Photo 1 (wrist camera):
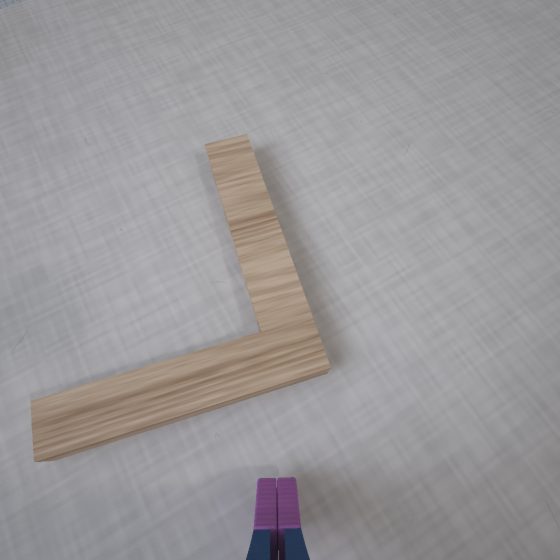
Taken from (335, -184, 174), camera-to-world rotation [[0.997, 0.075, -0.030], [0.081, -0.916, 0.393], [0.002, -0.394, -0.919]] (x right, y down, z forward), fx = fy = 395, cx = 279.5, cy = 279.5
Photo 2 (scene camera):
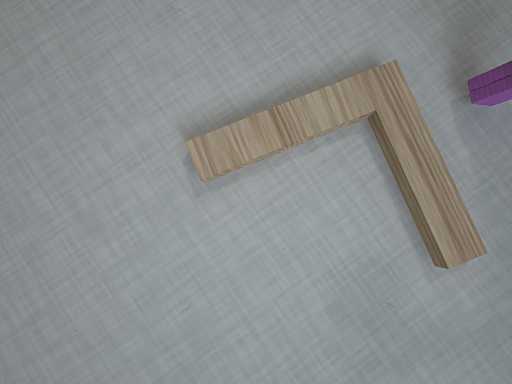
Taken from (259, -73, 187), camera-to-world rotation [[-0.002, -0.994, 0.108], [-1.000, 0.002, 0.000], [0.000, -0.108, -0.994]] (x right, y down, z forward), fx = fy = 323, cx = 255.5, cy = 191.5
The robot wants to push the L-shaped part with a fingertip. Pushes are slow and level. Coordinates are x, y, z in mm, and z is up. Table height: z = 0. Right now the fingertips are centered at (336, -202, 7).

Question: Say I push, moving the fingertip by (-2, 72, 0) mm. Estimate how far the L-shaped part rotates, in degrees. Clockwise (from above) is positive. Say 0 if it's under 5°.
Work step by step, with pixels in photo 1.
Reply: The push goes from (277, 504) to (286, 318).
In photo 1, it goes mostly up.
The center of mass is at (221, 305).
The push's line passes right of the center of mass.
Pushing up, right of the center of mass, turns it counterclockwise.
Answer: -18
